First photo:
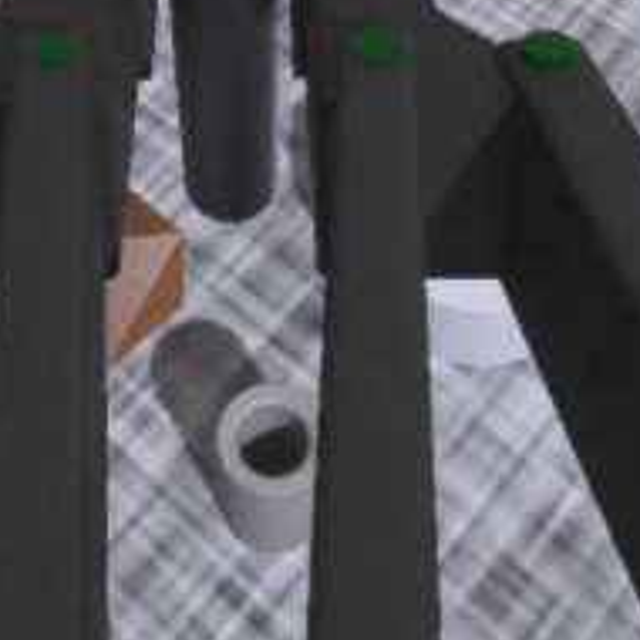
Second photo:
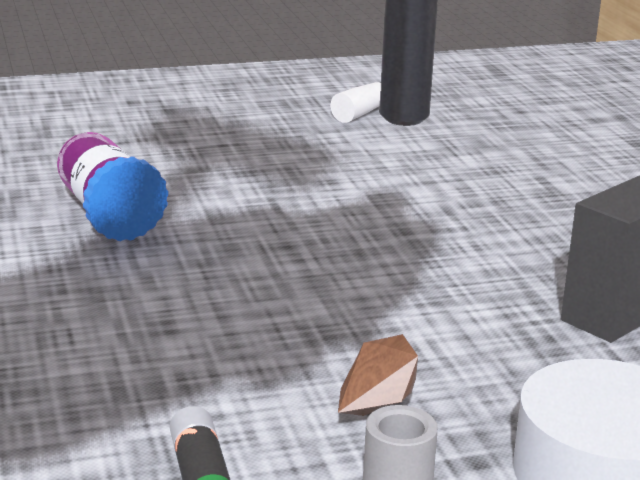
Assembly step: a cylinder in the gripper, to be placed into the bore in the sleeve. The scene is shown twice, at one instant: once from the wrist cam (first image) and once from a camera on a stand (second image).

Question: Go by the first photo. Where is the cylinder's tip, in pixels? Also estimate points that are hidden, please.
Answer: [231, 186]

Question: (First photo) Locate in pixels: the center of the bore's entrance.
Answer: [272, 437]

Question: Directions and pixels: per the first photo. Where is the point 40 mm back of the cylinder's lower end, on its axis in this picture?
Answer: [224, 17]

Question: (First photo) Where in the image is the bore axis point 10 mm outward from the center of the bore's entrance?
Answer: [272, 415]

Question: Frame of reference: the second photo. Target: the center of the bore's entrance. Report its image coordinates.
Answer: [401, 424]

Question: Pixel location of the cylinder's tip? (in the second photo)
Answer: [404, 119]

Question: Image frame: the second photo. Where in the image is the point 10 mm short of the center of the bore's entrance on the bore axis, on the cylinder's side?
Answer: [404, 393]

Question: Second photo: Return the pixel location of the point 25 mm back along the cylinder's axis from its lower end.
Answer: [410, 22]

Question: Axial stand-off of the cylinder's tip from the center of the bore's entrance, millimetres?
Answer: 89.0 mm

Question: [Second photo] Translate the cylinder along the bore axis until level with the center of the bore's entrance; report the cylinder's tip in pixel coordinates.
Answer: [385, 416]

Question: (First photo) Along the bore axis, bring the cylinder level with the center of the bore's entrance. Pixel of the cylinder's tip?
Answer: [240, 435]

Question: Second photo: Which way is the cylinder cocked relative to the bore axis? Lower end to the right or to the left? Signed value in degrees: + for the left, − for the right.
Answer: 0

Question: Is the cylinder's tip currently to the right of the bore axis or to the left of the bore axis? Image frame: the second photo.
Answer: Left

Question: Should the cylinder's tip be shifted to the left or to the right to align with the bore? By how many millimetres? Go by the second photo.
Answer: Right, 4.8 mm

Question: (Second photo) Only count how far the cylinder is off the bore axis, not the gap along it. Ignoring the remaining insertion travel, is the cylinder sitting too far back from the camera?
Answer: Yes.
